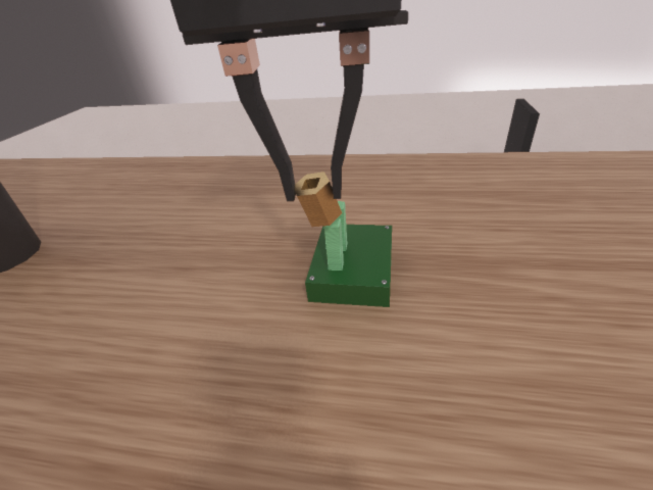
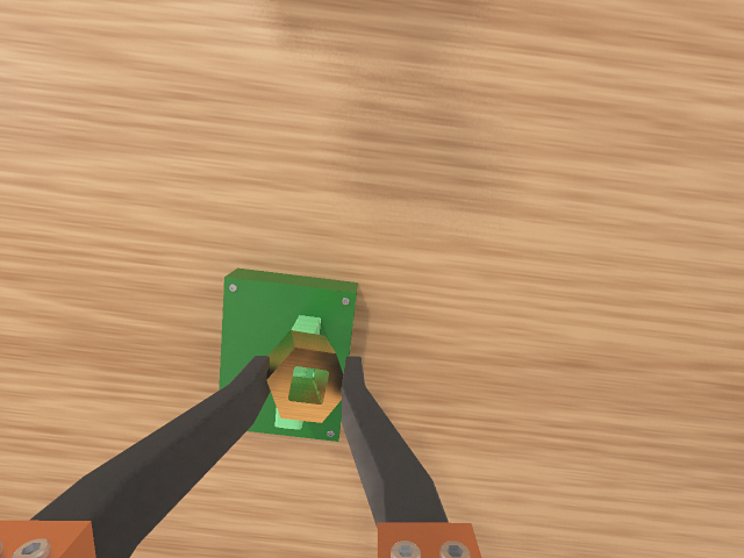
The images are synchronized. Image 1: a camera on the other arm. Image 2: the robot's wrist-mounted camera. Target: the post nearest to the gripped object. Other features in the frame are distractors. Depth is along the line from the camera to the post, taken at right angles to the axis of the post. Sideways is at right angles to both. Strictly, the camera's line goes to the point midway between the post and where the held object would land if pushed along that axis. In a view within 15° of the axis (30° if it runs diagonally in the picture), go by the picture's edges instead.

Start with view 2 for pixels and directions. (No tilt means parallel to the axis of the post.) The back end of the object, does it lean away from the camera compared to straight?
No
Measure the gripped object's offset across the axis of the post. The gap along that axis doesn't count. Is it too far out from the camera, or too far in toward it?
Too far in toward the camera, 5.9 mm.
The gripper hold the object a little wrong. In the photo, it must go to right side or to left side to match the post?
Left side
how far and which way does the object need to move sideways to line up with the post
3.4 mm left
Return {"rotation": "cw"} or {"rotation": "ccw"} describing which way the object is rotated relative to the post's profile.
{"rotation": "cw"}
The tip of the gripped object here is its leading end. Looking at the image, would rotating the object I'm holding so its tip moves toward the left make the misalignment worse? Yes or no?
Yes
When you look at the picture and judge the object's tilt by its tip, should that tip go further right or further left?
The tip should go further right.
